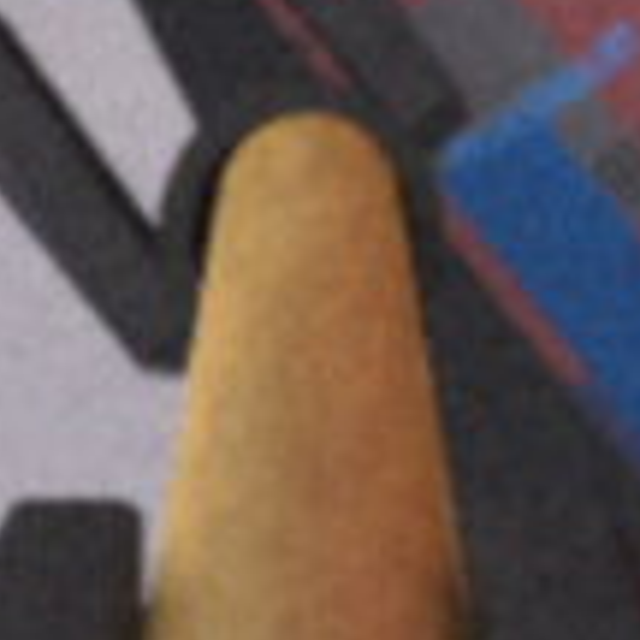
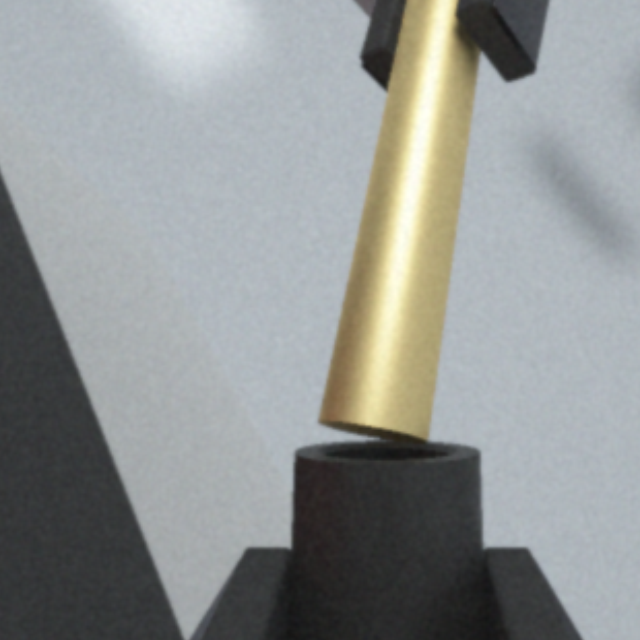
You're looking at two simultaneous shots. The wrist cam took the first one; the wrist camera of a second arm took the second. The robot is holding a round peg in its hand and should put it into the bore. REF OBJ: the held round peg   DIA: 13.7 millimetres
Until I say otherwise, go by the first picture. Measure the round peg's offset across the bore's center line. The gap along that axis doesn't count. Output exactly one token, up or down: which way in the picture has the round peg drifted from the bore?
up

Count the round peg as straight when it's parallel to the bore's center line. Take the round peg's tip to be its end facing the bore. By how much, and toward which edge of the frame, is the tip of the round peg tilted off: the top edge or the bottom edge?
15° toward the top edge

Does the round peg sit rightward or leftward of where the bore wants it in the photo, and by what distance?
Rightward, 1 mm

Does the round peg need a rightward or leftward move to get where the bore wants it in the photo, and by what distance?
Leftward, 1 mm

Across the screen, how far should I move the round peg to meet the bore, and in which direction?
1 mm to the left
